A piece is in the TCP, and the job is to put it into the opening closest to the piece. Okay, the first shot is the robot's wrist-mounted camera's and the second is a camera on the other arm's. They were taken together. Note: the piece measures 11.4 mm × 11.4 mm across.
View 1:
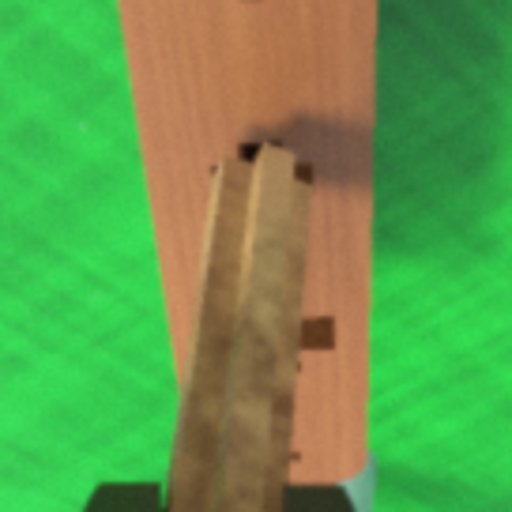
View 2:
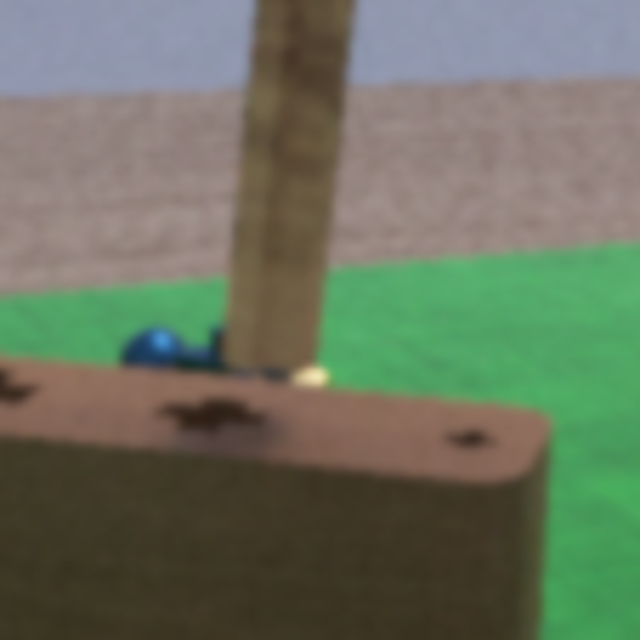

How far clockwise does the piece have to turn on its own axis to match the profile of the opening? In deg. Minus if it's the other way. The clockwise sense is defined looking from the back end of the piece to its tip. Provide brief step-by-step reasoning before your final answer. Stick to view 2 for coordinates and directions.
Across its tip, its midline runs from (231, 350) to (306, 372)
Matched to the opening, that would run from (221, 353) to (315, 368)
So it's rolled about 24° clockwise
So: -24
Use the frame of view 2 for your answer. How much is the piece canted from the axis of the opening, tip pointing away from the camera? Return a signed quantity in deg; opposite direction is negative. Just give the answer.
-3
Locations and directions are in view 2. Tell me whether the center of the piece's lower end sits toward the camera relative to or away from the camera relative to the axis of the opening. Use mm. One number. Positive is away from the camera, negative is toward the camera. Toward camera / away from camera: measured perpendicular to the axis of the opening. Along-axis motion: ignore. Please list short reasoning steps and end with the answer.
View 2: tip at (268, 361), opening at (211, 413)
View 1: tip at (262, 181), opening at (262, 180)
Let g be the gap along the axis, d the offset away from view 2's camera, and s the offset to the right in view 2
s ≈ 6.6 mm
In view 2 it looks 6.2 mm out along the axis: 0.95 g + 0.31 d = 6.2
In view 1 it looks 0.0 mm across the axis (right is positive): -0.94 d - 0.34 s = 0.0
Solving: g = 7.3 mm, d = -2.4 mm
So: -2.4
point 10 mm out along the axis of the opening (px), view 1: (262, 236)
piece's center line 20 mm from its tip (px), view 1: (249, 296)
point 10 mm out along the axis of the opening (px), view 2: (211, 333)
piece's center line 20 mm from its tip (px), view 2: (285, 194)
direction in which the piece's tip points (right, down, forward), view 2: [-0.14, 0.96, 0.23]
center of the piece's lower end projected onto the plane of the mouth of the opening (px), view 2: (267, 420)
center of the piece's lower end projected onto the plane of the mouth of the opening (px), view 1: (262, 140)
